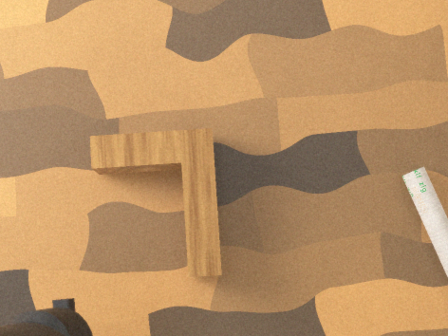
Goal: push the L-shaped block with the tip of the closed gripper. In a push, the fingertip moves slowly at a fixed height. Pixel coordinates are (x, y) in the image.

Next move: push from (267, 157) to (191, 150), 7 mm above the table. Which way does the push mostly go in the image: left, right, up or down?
left

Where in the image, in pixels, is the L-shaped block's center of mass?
(177, 184)

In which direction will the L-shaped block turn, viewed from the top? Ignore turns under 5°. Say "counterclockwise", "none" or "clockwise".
counterclockwise
